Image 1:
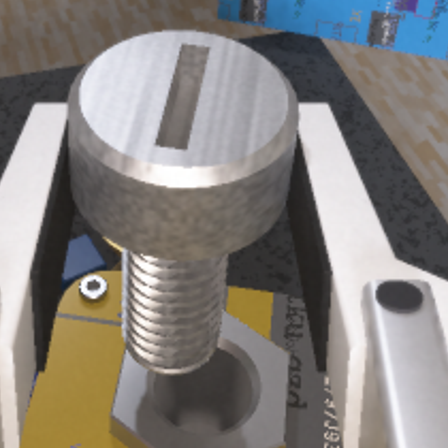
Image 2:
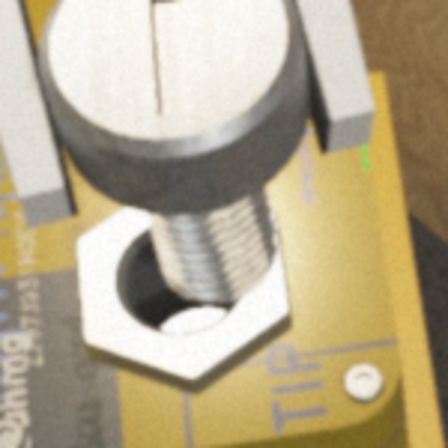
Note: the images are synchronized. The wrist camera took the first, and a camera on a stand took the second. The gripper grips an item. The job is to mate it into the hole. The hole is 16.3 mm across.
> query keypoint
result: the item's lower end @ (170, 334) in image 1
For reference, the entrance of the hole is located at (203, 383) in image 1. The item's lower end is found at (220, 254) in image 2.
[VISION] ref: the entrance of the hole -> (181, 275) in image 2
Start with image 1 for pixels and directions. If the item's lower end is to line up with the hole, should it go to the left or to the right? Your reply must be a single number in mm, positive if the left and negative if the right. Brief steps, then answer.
Bottom at (170, 334), hole at (203, 383)
Gap along the axis ≈ 8.3 mm
Pushed straight in, it lands at (169, 364)
Its miss has a component of 35.2 px to the left
Scale that way ≈ 6.08 px/mm
Offset = 35.2 / 6.08 = 5.8 mm
So: -5.8

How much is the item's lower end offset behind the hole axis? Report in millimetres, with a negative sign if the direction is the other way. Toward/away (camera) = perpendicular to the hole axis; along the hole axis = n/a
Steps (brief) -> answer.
Image 1: bottom at (170, 334), hole at (203, 383)
Image 2: bottom at (220, 254), hole at (181, 275)
Let g be the gap along the axis, d the offset away from image 1's camera, and s the offset to the right in image 1
s ≈ -5.8 mm
In image 1 it looks 6.8 mm out along the axis: 0.55 g + 0.83 d + 0.03 s = 6.8
In image 2 it looks 1.4 mm out along the axis: 0.5 g - 0.87 d + 0.05 s = 1.4
Solving: g = 8.4 mm, d = 2.9 mm
So: +2.9

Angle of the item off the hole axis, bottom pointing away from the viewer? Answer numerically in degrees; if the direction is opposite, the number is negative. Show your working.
Bottom at (170, 334)
50 mm back along its center line: (183, 98)
If it were straight, that would be at (182, 98)
The difference has a component of 0.0 px away from the viewer
At about 5.04 px/mm, that's 0.0 / 5.04 = 0.0 mm
Its rear end leans asin(0.0 / 50) = 0° that way
So: 0
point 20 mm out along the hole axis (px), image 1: (210, 305)
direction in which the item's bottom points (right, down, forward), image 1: [-0.04, 0.81, 0.58]
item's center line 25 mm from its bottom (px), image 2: (196, 156)
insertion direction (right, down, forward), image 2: [0.00, 0.53, 0.85]
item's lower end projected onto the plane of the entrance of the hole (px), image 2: (227, 284)
